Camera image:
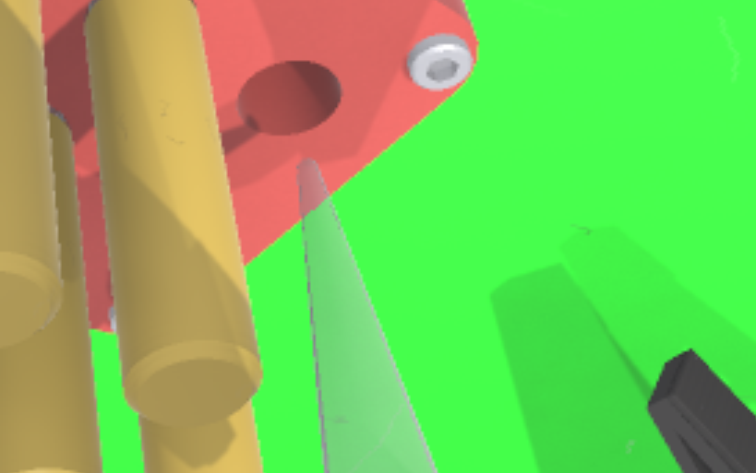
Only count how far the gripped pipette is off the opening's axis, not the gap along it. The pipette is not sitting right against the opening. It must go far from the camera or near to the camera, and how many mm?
Far from the camera, by 1 mm.
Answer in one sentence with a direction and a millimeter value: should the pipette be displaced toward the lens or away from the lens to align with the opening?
It should be displaced 1 mm away from the lens.
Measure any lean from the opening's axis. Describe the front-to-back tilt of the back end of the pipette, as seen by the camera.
Leaning toward the camera
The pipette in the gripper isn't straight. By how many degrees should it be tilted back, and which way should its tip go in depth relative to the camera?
14°, tip toward the camera
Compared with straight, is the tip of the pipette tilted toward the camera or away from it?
The tip is tilted 14° away from the camera.
